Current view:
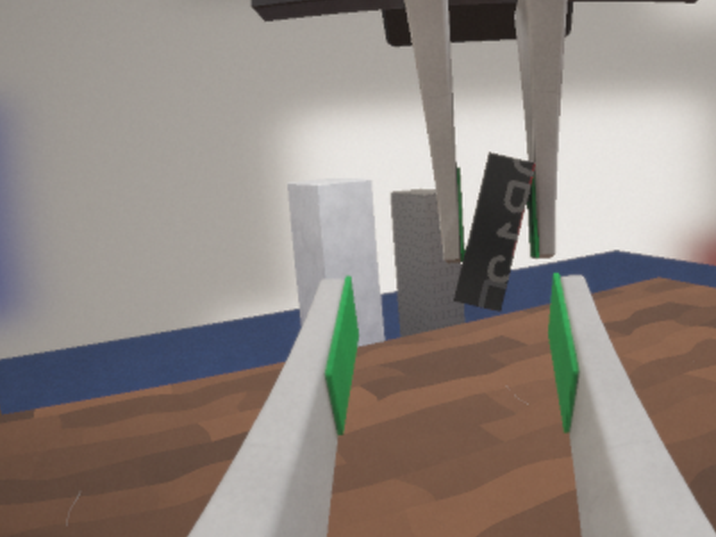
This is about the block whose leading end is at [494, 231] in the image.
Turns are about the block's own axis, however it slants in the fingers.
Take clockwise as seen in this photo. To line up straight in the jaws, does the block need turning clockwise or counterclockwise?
counterclockwise

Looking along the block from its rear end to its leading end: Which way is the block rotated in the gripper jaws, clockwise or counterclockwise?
counterclockwise

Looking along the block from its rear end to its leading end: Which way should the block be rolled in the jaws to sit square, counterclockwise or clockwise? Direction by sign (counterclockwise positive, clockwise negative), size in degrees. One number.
-16

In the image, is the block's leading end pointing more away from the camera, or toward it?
toward
